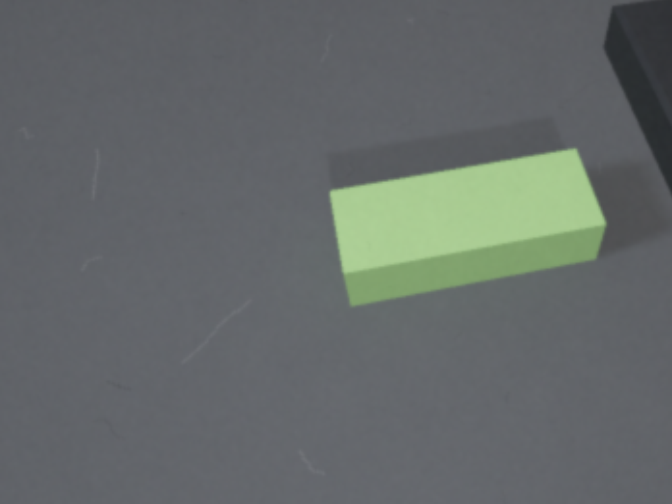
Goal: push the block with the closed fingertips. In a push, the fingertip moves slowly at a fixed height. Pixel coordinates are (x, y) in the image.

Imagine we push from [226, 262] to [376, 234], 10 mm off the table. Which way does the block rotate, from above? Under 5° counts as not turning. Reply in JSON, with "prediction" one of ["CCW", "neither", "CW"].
{"prediction": "neither"}
